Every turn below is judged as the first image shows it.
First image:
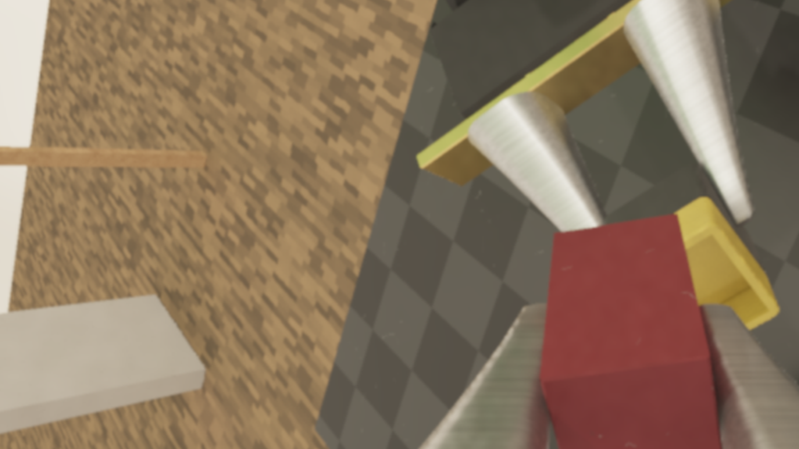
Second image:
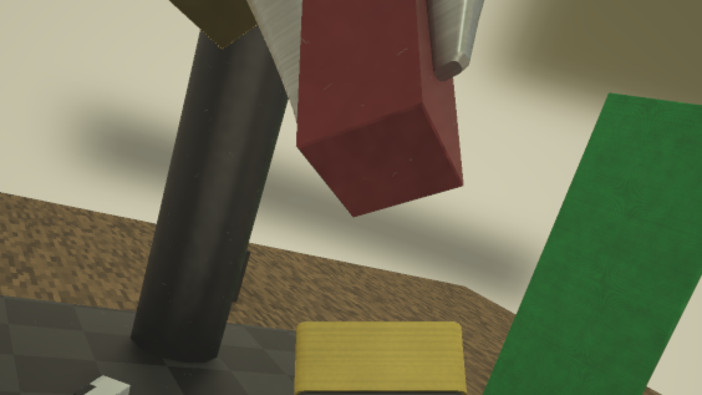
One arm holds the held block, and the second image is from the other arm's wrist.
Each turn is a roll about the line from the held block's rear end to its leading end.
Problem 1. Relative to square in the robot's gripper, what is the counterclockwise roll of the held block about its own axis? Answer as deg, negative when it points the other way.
10.3
